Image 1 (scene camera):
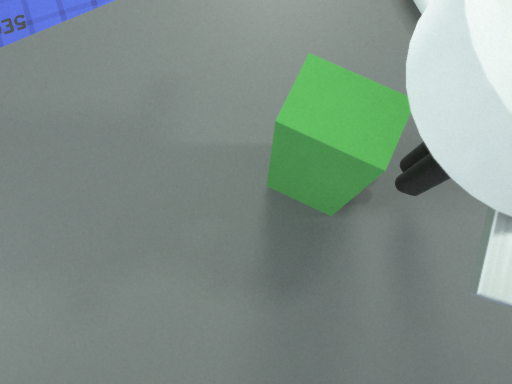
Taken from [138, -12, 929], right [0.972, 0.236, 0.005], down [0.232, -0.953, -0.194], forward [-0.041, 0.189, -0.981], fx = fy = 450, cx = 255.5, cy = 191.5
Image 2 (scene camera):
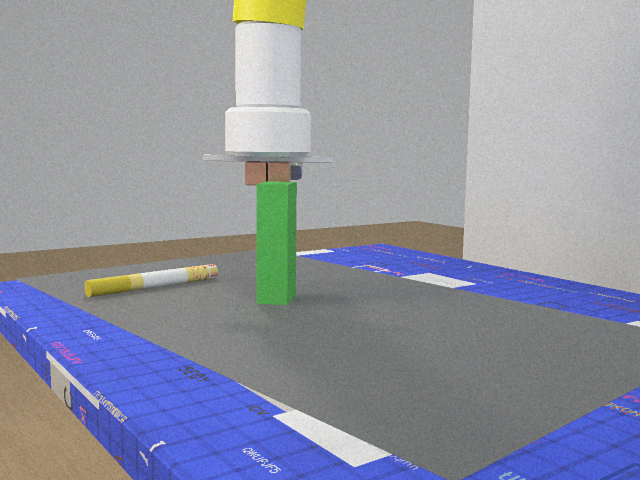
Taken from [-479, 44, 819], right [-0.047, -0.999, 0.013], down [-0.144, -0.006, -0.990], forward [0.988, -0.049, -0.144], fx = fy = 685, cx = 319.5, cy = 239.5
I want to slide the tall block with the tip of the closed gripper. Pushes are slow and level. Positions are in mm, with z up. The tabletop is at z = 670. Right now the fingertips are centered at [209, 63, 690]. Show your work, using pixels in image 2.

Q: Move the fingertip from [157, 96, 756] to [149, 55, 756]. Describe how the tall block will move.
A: Center of mass: [277, 241]
Path: [230, 208] to [274, 209]
The push is 86 mm up, and the edge of the base is 15 mm past the center of mass.
Tipping takes table friction over about 0.2, and most tables have more.
Answer: It starts to tip over.
